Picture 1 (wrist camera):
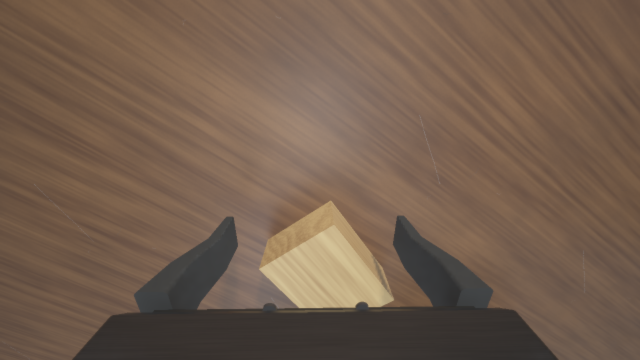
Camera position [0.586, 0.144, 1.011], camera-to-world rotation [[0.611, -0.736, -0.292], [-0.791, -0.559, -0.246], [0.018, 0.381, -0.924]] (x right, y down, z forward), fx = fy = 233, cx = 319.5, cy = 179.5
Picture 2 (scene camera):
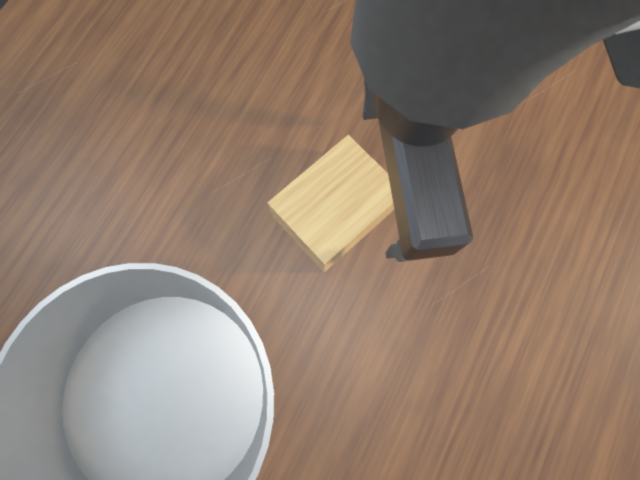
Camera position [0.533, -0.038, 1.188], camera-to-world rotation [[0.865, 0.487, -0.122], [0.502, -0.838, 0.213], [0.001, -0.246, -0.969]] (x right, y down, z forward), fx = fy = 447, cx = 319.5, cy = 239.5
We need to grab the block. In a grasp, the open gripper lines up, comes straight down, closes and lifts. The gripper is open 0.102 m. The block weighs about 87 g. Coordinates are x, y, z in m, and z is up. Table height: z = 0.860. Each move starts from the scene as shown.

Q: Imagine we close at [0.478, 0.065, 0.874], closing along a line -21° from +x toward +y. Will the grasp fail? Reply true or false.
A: false

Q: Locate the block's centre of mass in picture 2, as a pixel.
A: [336, 204]

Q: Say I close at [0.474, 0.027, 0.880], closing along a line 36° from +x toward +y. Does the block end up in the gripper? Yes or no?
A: No

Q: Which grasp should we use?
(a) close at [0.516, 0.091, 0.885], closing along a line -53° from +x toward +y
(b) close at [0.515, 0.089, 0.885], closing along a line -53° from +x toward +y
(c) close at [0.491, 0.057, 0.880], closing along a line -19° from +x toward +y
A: (c)

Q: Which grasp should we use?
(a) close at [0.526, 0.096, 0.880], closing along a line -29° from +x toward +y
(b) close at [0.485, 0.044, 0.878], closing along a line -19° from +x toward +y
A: (b)

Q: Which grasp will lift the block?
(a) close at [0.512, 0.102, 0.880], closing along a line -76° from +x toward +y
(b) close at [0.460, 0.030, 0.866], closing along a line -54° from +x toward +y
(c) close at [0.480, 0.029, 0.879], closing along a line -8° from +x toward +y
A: (c)

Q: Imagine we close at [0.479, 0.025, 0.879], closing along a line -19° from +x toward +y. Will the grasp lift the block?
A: Yes

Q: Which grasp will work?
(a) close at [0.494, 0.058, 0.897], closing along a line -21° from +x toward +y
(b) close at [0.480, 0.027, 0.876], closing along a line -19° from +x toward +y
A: (b)
